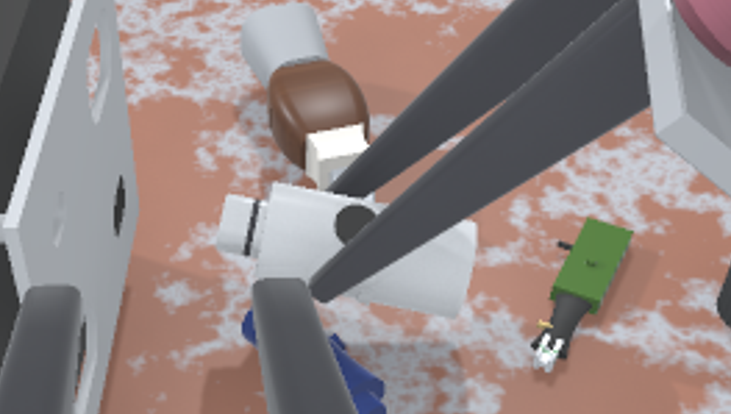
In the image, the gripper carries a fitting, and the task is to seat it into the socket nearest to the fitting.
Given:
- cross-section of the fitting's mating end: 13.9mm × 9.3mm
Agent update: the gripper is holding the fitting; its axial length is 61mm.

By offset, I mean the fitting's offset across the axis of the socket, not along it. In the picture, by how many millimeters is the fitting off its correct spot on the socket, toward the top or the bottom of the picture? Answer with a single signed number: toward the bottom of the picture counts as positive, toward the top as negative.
+2.9 mm
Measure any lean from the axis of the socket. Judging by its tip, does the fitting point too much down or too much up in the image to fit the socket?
up
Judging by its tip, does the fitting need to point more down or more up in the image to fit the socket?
down
